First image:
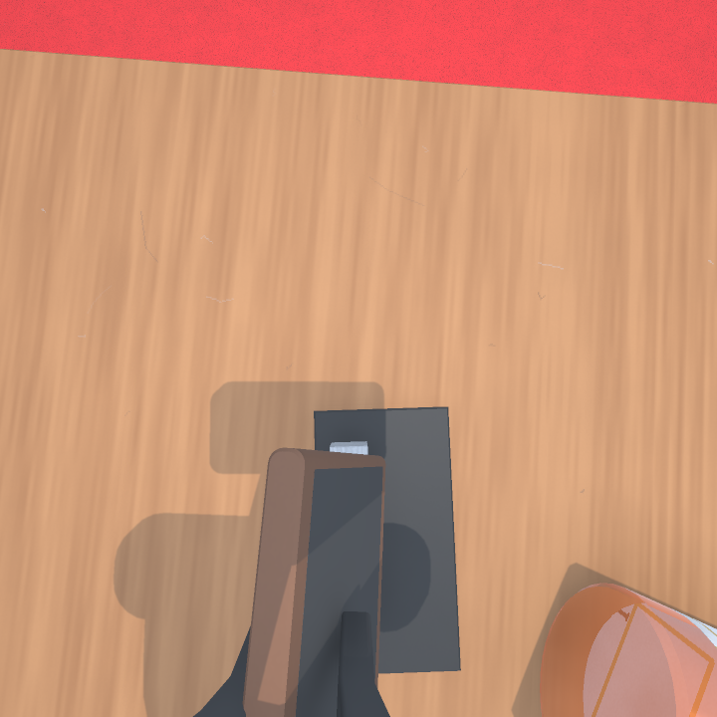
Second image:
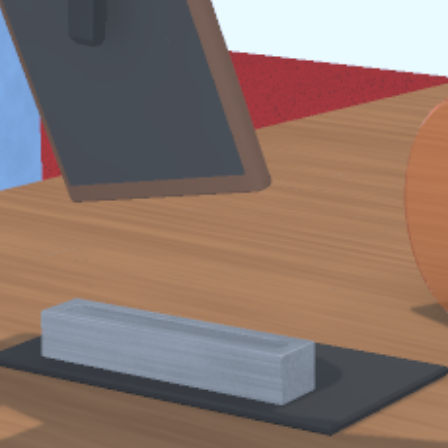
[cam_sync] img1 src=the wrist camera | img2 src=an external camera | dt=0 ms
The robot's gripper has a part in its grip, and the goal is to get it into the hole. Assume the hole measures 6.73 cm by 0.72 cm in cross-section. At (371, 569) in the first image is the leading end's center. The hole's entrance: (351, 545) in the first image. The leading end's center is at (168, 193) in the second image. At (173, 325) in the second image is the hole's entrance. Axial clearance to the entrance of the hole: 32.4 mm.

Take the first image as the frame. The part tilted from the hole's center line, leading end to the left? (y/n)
no

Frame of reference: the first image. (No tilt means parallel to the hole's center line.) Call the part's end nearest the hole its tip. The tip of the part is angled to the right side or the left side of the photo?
It is angled to the right side.

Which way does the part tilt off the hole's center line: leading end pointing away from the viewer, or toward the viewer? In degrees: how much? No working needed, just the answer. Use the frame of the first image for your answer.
away, 11.3°

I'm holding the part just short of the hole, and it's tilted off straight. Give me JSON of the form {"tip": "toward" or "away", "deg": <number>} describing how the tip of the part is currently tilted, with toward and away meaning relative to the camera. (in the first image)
{"tip": "away", "deg": 11.3}

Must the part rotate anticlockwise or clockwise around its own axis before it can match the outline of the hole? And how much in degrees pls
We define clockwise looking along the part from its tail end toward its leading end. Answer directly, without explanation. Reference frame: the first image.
anticlockwise, 3.6°

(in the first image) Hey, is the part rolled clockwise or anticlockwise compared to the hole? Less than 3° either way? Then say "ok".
clockwise

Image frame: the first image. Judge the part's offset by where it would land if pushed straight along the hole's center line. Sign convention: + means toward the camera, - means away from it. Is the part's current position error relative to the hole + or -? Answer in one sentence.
The error is +.

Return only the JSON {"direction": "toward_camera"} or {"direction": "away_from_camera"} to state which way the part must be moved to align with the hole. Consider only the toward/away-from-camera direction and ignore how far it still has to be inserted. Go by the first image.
{"direction": "away_from_camera"}

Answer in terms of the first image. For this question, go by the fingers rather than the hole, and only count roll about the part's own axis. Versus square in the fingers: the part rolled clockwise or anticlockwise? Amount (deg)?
clockwise, 1.0°
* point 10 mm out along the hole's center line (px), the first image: (351, 557)
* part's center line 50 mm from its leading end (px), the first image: (312, 637)
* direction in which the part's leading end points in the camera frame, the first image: [0.25, 0.25, 0.94]
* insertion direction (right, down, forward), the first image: [0.00, 0.07, 1.00]
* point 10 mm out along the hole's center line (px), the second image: (172, 287)
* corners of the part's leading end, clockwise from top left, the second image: (72, 202), (84, 194), (271, 182), (259, 191)
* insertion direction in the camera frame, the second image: [0.02, 0.97, 0.25]
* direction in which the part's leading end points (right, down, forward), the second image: [0.32, 0.89, 0.32]
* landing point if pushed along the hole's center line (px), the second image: (170, 315)
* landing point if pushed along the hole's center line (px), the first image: (368, 529)

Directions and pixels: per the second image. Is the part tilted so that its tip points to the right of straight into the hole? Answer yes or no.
yes
